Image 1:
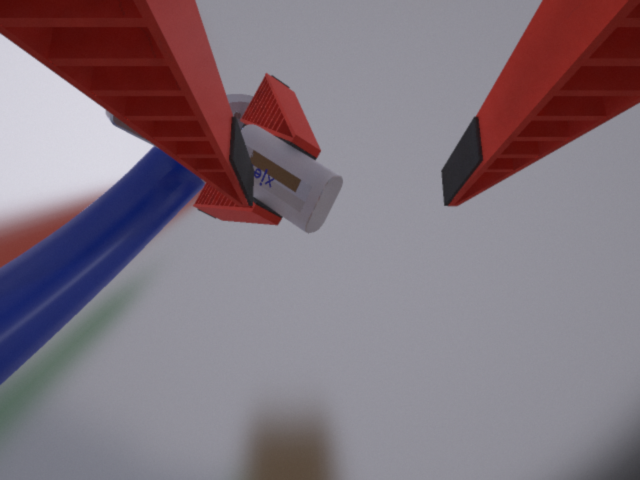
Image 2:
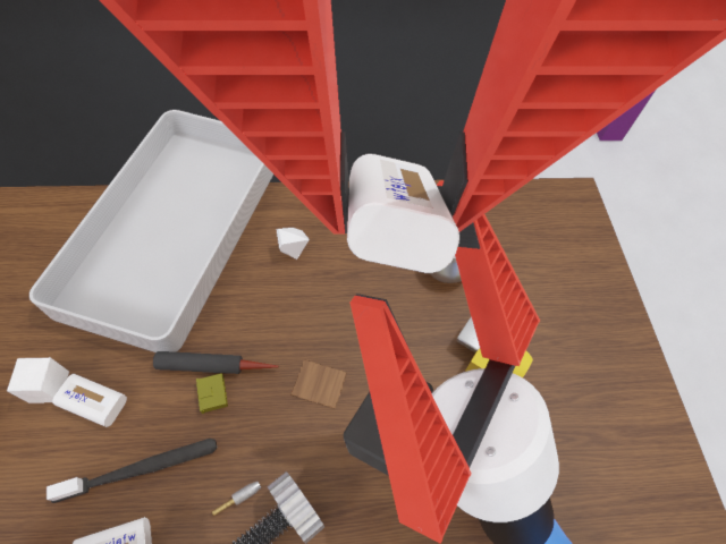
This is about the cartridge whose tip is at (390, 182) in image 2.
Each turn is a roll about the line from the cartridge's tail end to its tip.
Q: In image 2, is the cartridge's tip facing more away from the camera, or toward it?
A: away
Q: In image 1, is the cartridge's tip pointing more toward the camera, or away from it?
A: toward
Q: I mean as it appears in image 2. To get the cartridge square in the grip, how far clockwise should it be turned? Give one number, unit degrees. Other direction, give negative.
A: -13.4
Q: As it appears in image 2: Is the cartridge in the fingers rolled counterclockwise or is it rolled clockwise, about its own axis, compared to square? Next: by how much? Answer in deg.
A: clockwise, 13.4°
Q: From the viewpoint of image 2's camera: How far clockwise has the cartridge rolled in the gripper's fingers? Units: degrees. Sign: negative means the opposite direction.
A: 13.4
